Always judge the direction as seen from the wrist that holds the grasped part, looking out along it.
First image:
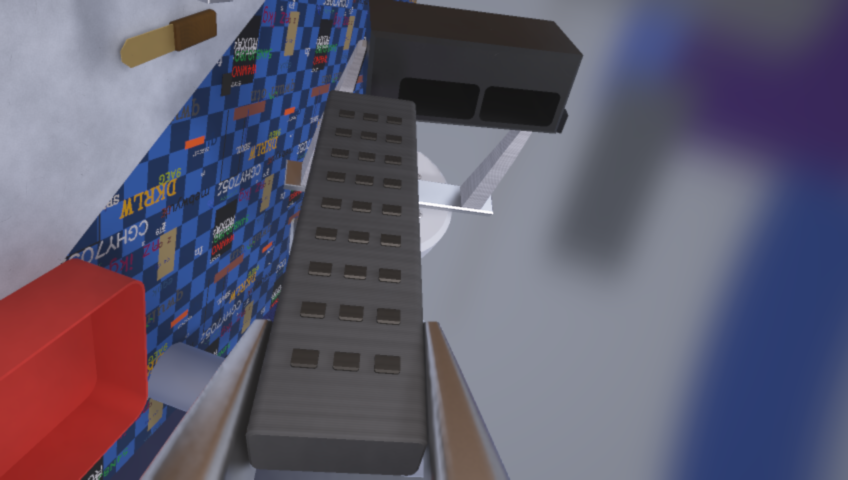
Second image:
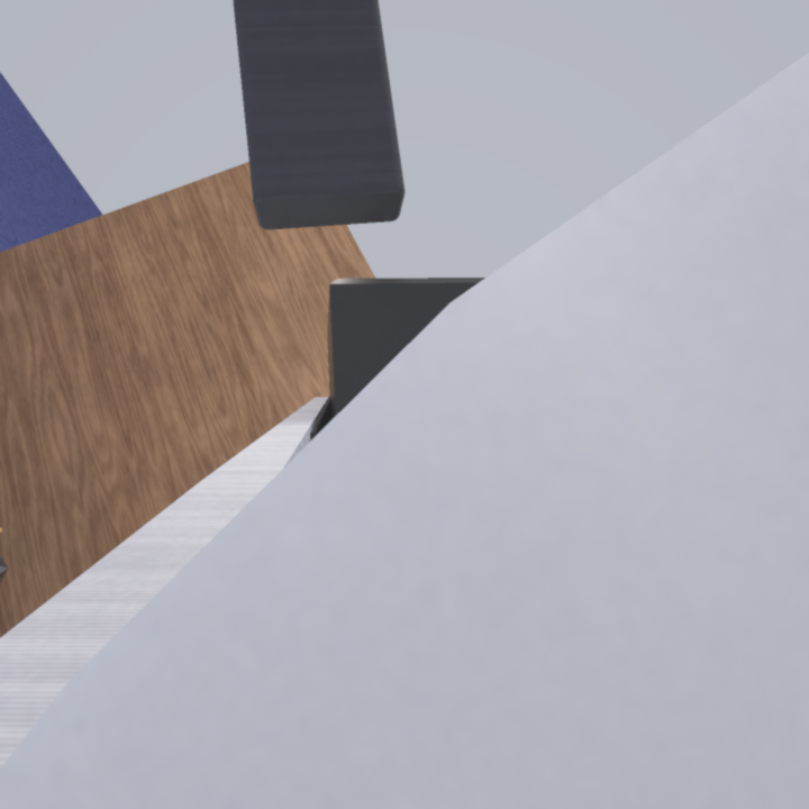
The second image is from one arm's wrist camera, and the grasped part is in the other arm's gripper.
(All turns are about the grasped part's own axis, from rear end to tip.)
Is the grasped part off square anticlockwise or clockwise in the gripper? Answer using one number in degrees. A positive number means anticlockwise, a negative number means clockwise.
-6
